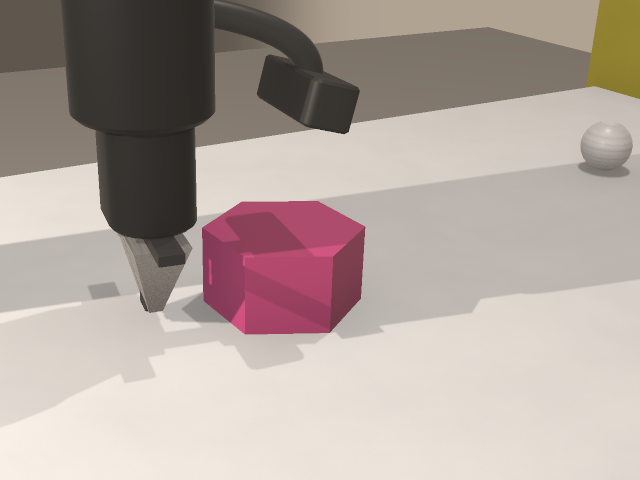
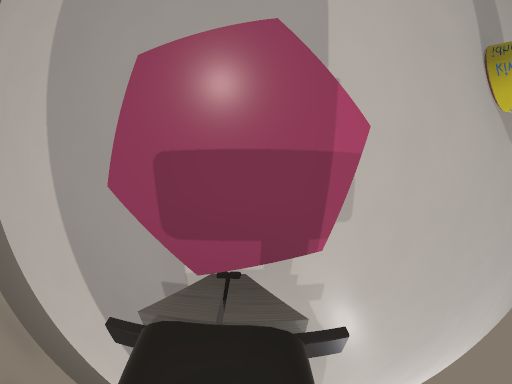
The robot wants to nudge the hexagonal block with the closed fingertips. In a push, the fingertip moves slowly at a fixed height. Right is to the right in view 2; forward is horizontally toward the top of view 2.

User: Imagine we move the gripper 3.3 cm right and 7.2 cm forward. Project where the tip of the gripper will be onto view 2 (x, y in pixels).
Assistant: (296, 144)

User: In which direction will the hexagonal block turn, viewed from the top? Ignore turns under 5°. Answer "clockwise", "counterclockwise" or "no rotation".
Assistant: counterclockwise

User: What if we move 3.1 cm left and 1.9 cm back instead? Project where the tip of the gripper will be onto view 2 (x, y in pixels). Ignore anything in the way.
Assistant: (182, 299)

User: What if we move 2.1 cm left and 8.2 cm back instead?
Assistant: (210, 353)

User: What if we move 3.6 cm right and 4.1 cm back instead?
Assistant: (287, 321)

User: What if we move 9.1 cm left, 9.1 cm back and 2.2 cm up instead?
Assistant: (128, 365)
